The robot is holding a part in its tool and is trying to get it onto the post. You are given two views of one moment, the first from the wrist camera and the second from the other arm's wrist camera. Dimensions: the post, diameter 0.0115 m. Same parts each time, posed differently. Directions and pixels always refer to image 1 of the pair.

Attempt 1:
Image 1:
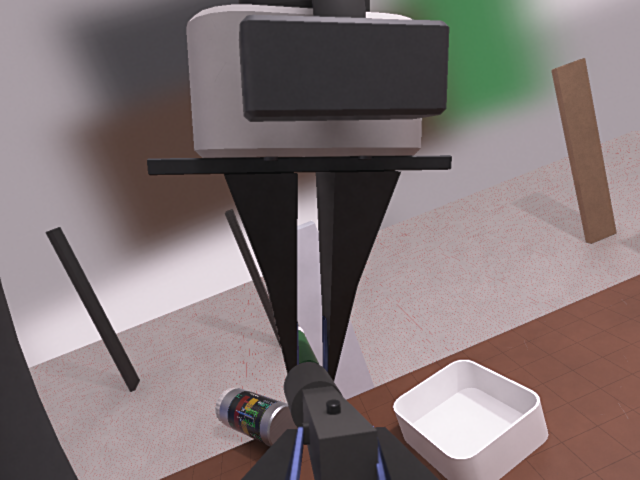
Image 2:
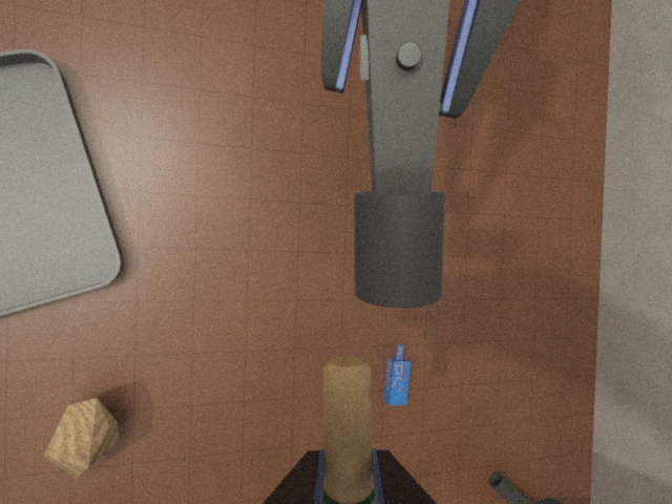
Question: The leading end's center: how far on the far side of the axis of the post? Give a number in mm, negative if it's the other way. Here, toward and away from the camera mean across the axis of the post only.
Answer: -24.6

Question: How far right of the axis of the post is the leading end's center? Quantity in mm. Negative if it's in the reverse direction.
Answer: -1.8
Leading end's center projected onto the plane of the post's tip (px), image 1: x=297, y=360

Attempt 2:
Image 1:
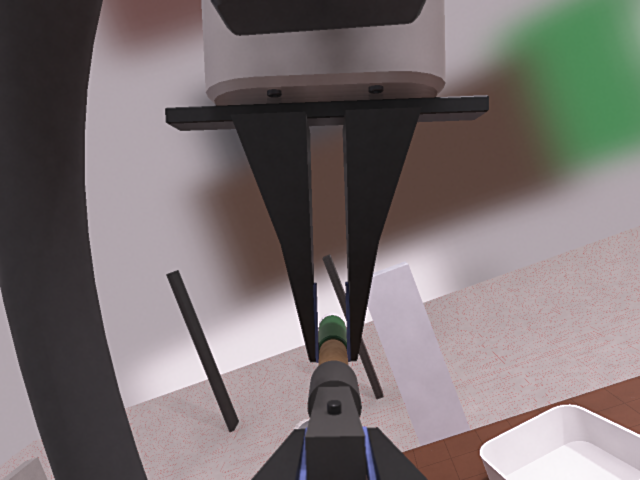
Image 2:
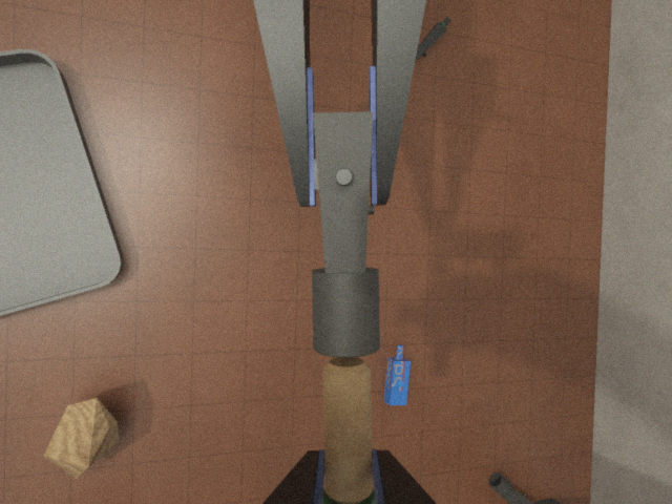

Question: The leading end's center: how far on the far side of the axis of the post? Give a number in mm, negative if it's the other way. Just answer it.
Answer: 0.0

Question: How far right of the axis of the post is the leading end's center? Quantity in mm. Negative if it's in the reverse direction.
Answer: 0.0
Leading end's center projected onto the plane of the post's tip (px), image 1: x=333, y=380

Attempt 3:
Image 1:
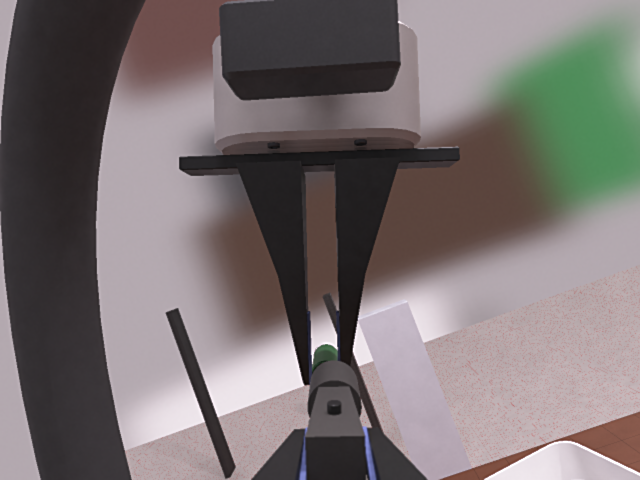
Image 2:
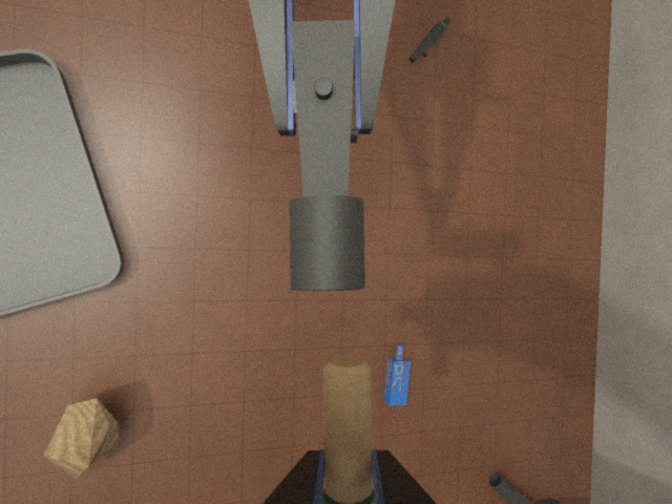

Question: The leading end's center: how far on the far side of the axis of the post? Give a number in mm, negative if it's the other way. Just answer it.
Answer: -10.9

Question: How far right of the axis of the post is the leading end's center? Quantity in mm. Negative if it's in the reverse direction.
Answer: 3.3
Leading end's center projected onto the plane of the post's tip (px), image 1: x=333, y=369

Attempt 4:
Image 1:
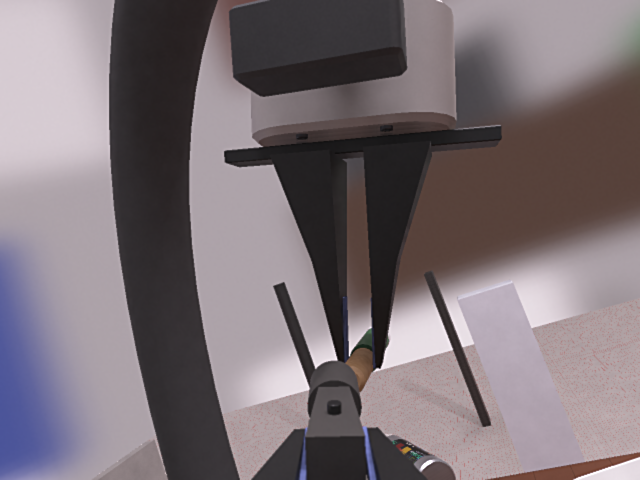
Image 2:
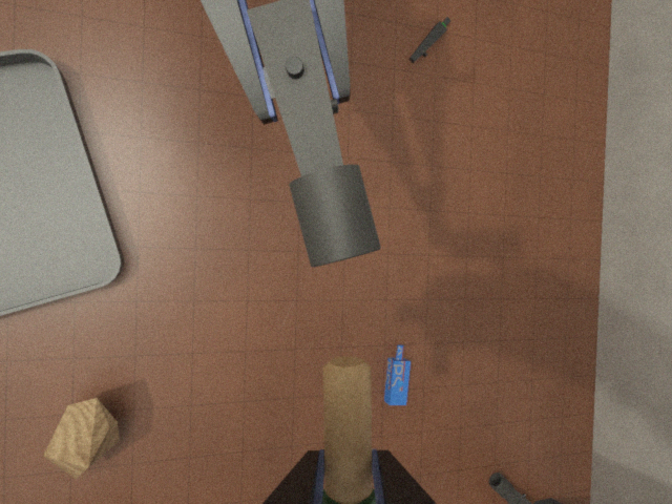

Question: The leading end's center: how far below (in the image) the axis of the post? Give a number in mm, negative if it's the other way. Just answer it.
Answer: -7.3

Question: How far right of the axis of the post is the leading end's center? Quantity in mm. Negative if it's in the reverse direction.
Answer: -0.4
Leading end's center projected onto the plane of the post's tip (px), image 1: x=349, y=363

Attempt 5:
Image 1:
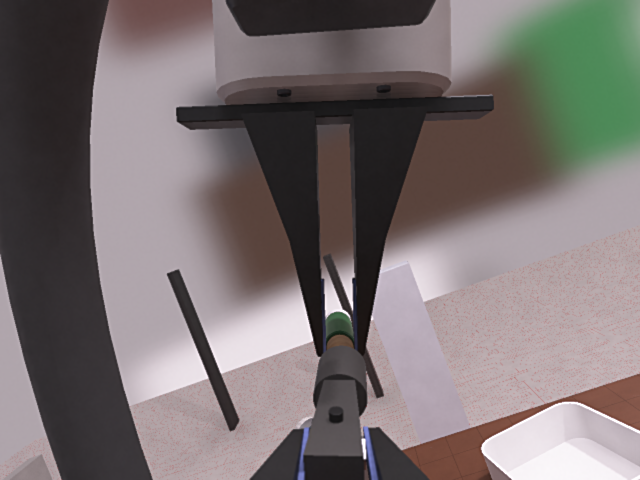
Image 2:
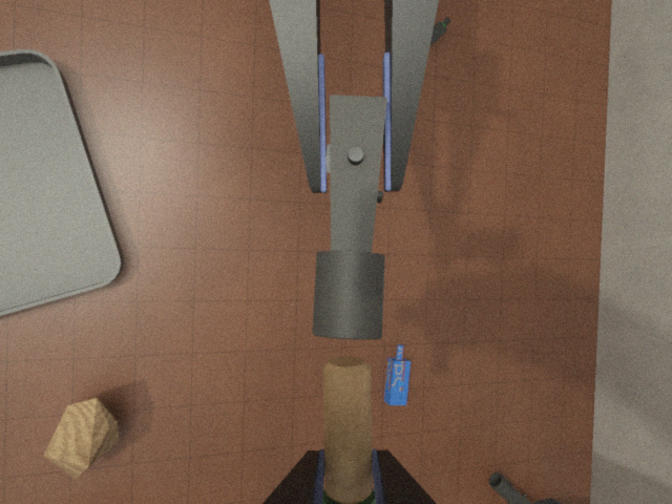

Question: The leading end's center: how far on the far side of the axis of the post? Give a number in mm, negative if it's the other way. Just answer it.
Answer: -4.7
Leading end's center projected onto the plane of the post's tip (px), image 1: x=341, y=360
